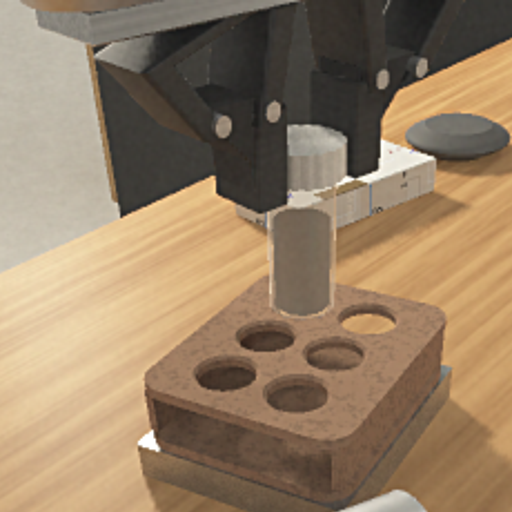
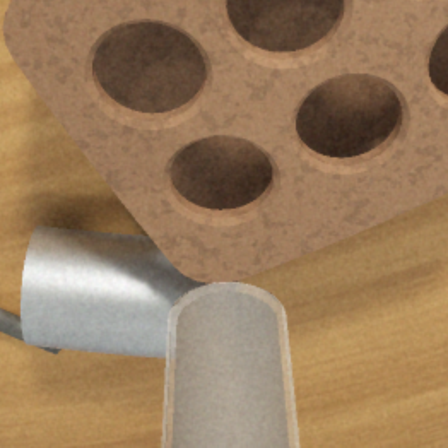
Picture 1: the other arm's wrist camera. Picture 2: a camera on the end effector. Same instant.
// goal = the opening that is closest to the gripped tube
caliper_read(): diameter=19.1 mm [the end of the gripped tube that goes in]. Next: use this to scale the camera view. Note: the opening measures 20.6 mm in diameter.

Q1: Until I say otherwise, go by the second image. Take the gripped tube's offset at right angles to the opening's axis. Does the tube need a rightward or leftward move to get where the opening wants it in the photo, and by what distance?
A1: Leftward, 1 mm
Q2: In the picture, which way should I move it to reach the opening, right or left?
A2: left
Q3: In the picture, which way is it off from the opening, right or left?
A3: right
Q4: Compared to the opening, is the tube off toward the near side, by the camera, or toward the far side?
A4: Toward the far side, 3 mm.
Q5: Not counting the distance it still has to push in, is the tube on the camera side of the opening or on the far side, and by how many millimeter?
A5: On the far side, 3 mm.
